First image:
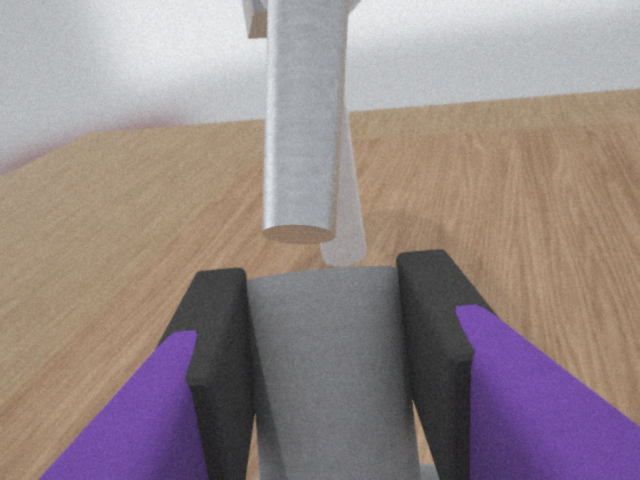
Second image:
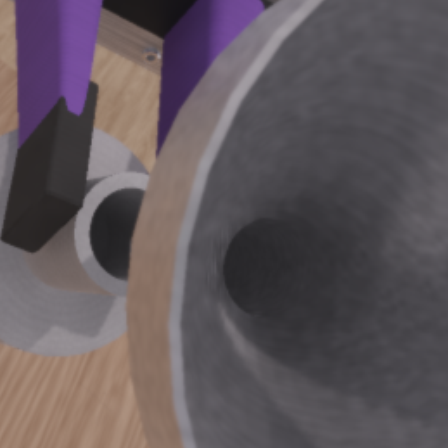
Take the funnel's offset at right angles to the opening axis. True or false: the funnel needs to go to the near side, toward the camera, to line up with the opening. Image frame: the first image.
True

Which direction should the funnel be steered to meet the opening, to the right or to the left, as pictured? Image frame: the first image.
It should be steered to the right.

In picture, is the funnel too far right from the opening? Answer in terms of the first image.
No

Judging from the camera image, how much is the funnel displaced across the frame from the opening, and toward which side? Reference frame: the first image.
3.1 mm toward the left

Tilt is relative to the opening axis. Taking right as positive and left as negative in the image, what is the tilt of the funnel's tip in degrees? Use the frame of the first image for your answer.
-7°

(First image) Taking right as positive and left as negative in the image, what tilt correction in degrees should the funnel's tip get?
7°

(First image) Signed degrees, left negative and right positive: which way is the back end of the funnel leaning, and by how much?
+7°

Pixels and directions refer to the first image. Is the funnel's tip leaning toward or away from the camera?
It's leaning toward the camera.

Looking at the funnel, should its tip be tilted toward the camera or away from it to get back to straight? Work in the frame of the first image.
away

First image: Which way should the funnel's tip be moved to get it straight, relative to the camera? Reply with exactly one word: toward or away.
away
